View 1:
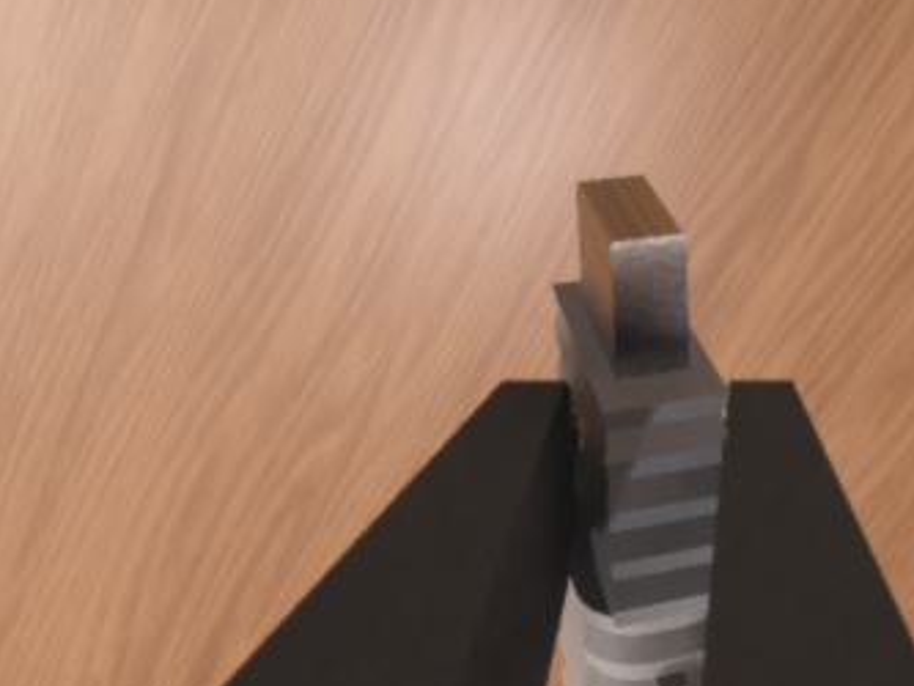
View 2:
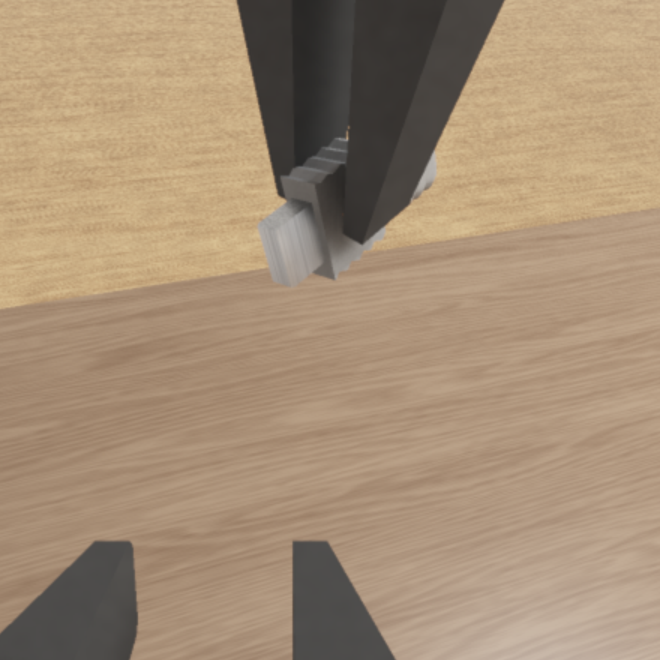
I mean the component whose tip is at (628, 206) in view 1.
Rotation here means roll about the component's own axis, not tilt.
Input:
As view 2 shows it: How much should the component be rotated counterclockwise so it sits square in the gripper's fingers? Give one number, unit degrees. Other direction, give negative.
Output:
-18.2
